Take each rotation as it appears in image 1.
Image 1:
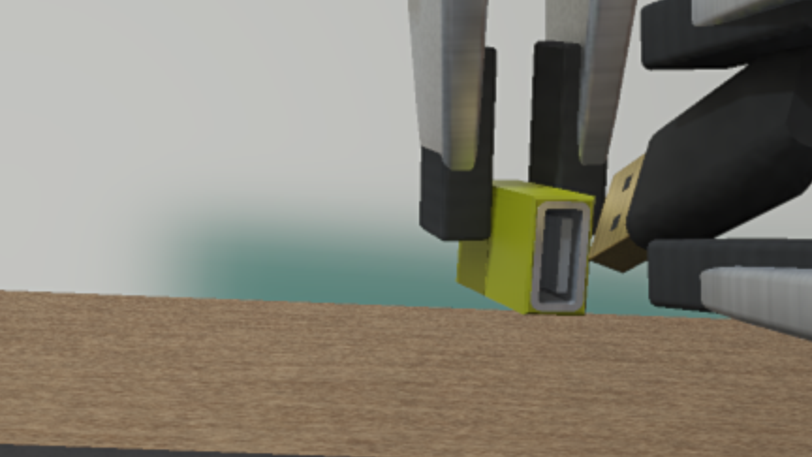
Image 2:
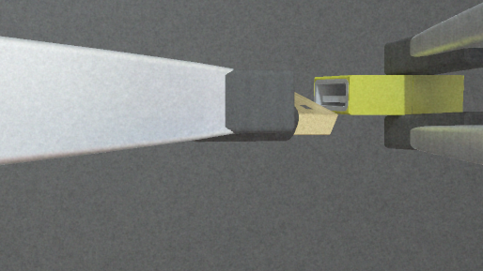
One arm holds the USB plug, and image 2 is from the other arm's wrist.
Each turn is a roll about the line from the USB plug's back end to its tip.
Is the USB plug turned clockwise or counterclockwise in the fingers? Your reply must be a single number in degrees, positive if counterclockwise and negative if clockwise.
-24
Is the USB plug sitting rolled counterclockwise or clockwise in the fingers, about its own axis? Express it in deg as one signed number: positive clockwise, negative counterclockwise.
24
